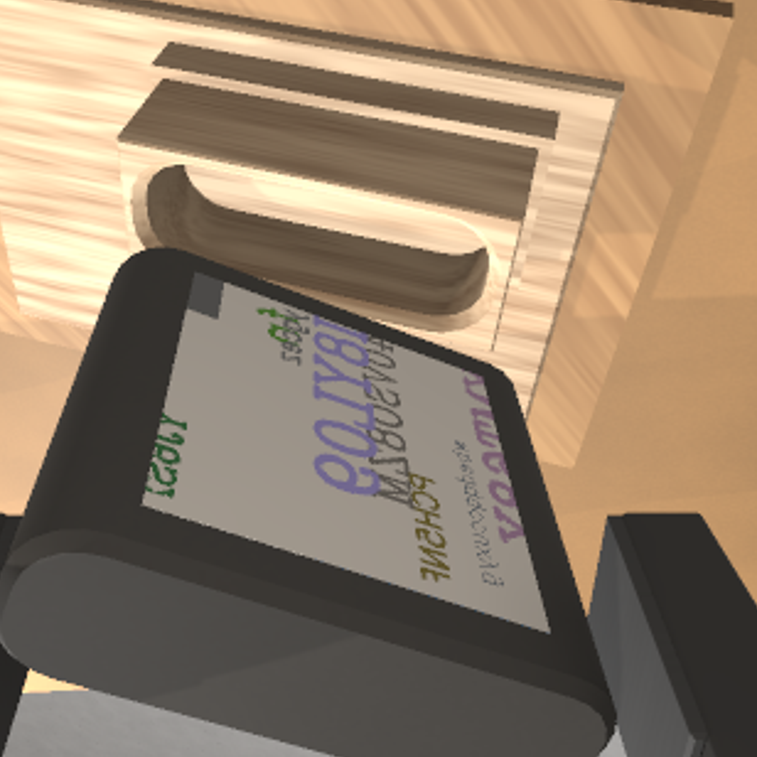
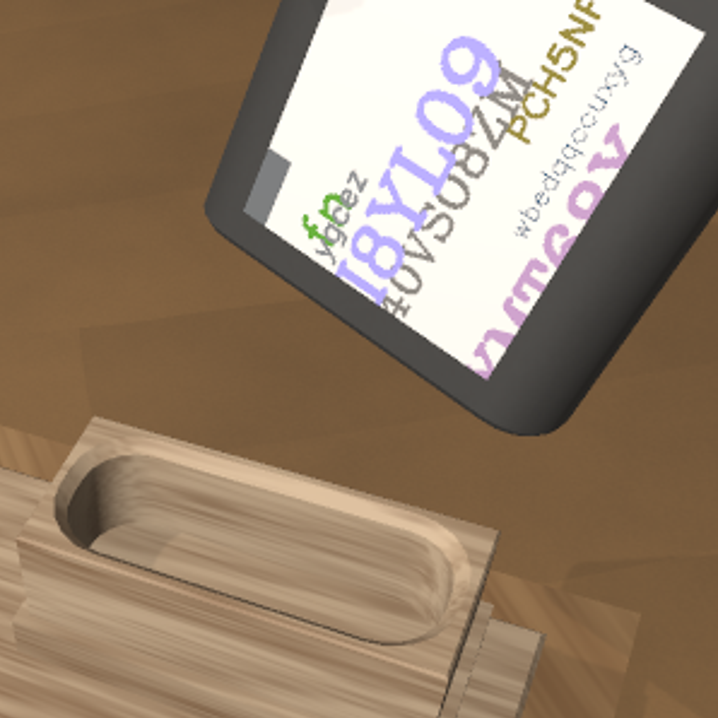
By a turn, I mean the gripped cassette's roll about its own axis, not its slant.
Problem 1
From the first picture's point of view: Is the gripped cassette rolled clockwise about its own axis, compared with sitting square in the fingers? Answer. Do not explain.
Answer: yes
